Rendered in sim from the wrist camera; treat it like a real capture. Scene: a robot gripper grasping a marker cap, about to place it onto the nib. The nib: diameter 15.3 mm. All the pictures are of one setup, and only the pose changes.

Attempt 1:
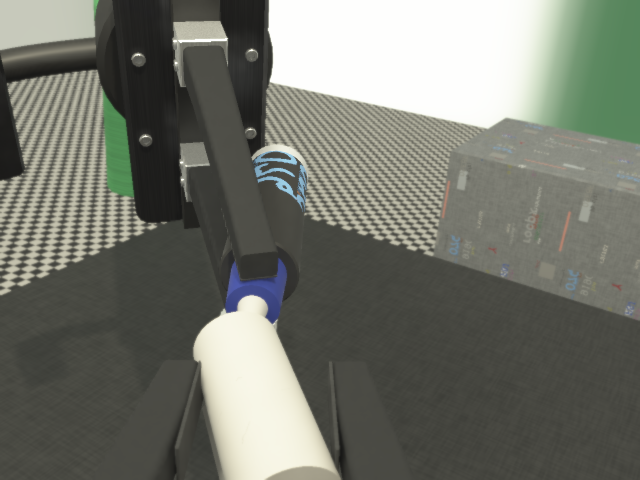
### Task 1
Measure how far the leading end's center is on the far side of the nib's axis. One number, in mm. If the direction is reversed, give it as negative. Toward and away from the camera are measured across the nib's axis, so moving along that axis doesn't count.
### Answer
1
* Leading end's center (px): (235, 346)

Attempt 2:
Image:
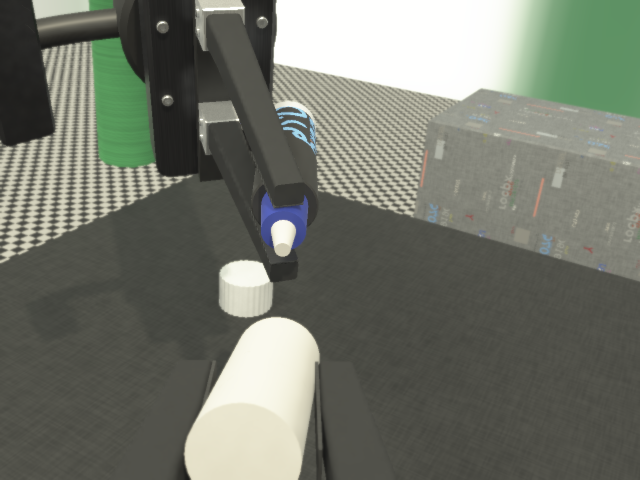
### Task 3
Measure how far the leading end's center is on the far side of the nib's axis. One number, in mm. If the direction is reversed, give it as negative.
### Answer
2
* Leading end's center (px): (277, 357)

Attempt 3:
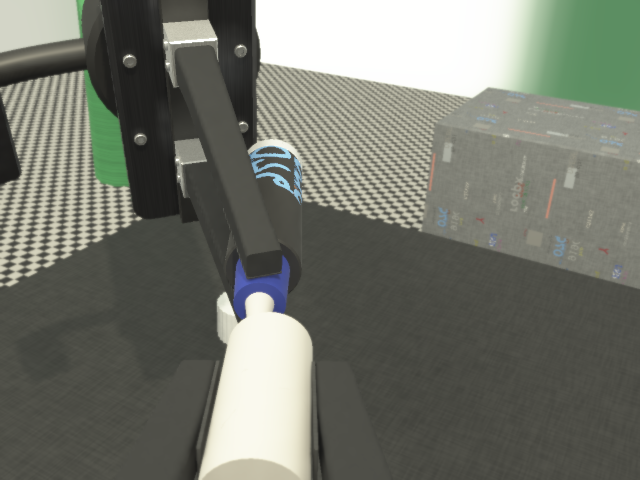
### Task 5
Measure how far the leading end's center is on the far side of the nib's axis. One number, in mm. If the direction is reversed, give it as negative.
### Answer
-3
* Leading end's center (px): (270, 348)
